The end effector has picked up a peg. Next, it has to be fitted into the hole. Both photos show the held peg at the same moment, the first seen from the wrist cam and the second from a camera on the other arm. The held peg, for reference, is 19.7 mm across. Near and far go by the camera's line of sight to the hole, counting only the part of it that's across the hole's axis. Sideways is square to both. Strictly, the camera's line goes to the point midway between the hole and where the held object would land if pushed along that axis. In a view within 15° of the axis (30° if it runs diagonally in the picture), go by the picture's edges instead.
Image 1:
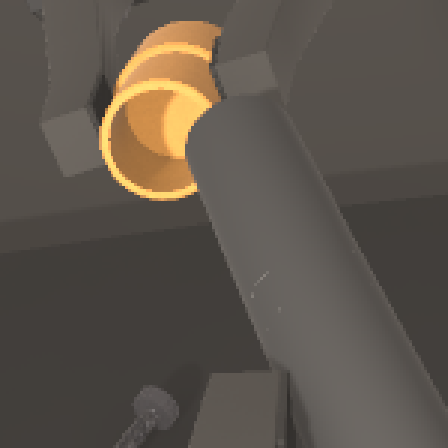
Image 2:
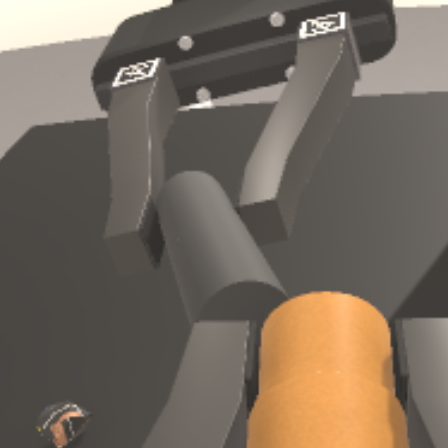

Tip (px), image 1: (239,142)
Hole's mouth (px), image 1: (161,141)
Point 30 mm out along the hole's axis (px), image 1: (133,204)
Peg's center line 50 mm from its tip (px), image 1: (328,332)
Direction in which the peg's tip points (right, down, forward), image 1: [-0.39, -0.71, 0.59]
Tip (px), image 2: (247,330)
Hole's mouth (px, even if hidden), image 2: (325,338)
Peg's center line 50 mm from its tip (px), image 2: (210,249)
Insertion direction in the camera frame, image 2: [0.06, 0.71, -0.70]
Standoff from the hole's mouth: 5.2 mm
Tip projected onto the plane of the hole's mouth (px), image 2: (246,350)
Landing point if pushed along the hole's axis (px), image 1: (241,132)

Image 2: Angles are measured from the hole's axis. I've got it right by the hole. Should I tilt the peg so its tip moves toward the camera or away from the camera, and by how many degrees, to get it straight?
Tip away from the camera, 22°

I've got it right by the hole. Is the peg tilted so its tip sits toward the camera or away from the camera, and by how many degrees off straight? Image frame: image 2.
Tip toward the camera, 22°

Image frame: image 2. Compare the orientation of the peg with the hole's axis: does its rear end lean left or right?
Left

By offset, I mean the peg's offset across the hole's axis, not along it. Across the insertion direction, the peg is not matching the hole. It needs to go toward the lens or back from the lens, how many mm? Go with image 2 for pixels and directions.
Toward the lens, 3.7 mm.

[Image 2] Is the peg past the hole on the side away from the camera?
Yes

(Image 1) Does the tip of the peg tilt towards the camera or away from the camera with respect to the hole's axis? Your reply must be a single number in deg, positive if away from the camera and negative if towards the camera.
-8

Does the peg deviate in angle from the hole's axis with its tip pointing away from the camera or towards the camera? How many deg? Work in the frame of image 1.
Towards, 8°
